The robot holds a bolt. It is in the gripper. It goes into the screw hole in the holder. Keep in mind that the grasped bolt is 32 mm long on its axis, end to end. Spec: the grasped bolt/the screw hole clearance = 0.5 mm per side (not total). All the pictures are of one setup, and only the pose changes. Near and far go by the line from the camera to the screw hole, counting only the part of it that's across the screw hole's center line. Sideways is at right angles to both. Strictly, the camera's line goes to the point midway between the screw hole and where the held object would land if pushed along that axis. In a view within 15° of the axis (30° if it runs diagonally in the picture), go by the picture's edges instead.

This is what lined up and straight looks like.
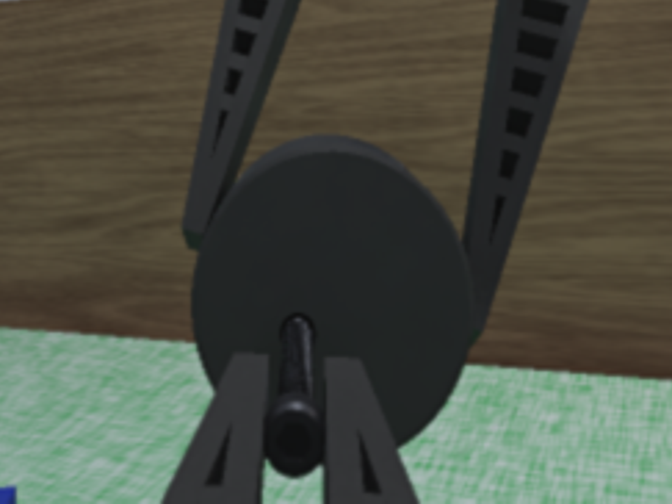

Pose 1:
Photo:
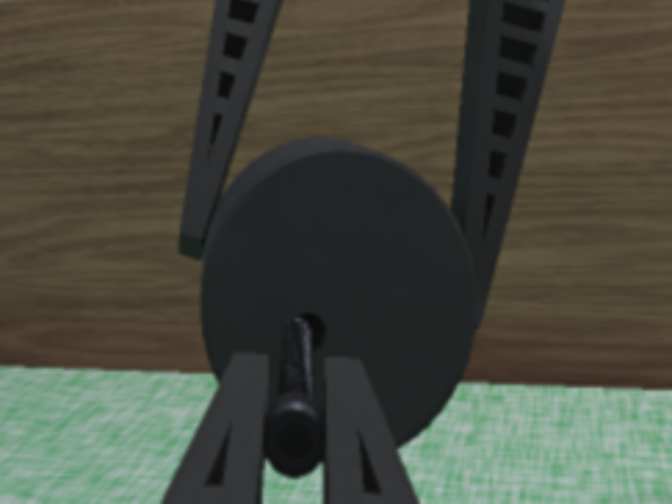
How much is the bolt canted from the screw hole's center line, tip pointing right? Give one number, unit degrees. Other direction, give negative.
7
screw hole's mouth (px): [308, 333]

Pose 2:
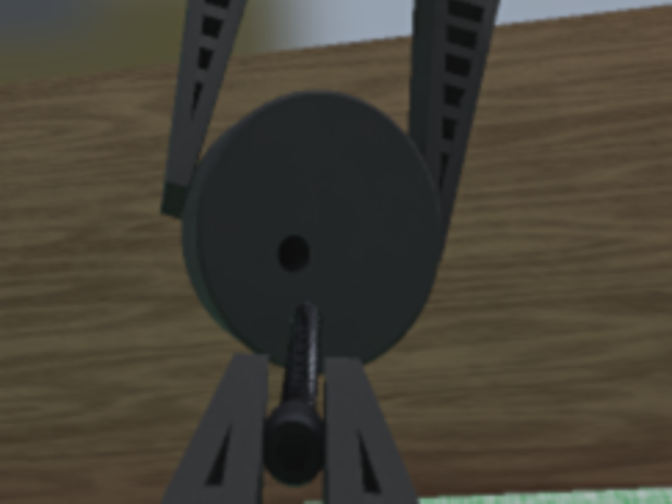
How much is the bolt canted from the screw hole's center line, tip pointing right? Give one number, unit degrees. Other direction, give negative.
16
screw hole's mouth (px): [294, 253]

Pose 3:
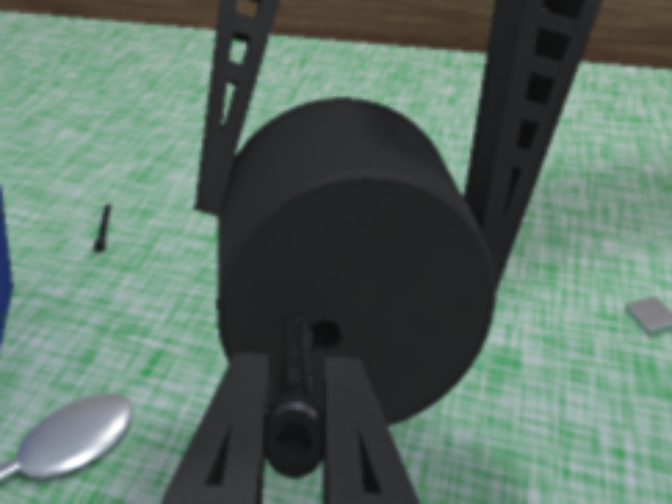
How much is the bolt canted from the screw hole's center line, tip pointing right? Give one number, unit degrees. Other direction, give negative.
2
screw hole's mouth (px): [324, 337]

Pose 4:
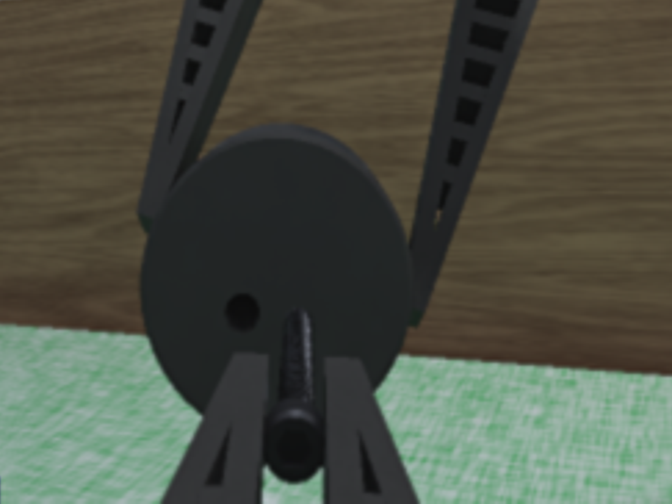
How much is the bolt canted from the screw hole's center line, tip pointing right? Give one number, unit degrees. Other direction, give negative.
0
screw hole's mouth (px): [242, 313]
